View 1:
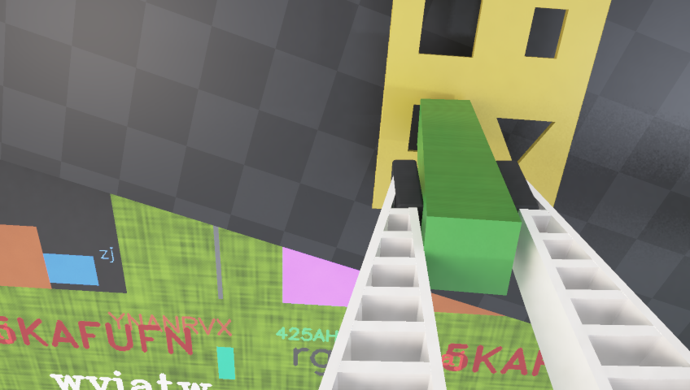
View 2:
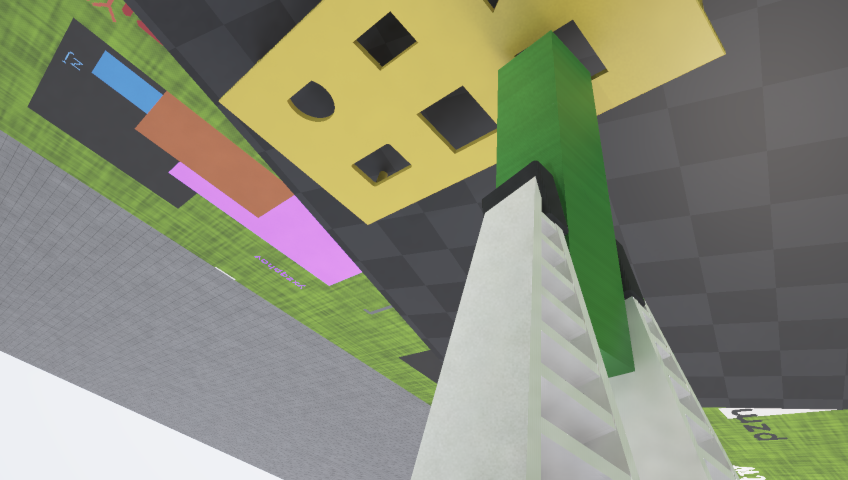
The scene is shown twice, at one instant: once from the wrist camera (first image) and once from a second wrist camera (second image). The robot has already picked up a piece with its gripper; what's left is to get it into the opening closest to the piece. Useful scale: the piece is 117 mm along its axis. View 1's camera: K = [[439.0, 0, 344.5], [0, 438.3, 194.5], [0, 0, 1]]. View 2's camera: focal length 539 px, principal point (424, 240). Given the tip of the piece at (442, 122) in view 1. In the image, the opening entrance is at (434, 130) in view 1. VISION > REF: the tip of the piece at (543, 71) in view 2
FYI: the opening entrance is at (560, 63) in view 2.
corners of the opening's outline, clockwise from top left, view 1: (413, 104), (462, 107), (454, 154), (407, 151)
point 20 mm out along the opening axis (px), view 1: (441, 140)
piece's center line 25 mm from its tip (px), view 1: (445, 139)
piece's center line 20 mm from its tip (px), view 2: (546, 106)
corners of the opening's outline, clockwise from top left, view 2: (513, 56), (572, 19), (608, 71), (550, 102)
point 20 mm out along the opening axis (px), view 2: (556, 96)
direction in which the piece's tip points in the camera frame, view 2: [0.09, -0.79, 0.60]
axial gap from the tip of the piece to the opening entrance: 4 mm
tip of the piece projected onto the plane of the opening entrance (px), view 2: (544, 65)
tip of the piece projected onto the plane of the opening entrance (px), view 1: (441, 120)
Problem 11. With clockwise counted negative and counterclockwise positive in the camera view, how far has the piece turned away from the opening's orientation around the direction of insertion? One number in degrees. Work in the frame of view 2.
+3.8°
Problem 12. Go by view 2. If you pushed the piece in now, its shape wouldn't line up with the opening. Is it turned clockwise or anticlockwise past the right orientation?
It's turned anticlockwise past it.
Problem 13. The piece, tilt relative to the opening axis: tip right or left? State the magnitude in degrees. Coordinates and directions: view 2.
7.5° left
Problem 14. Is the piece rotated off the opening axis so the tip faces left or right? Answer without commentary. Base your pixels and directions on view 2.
left
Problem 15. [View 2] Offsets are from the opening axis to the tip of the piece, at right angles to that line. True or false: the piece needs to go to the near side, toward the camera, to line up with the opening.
True
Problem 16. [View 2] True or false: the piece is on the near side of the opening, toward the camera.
False
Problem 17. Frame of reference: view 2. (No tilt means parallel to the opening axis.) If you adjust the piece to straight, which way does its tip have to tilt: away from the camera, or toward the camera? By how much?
Away from the camera, 1.8 degrees
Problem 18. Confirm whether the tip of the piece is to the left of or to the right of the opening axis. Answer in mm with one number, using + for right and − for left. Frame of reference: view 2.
-6
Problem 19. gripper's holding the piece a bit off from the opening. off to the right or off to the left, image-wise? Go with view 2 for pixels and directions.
to the left
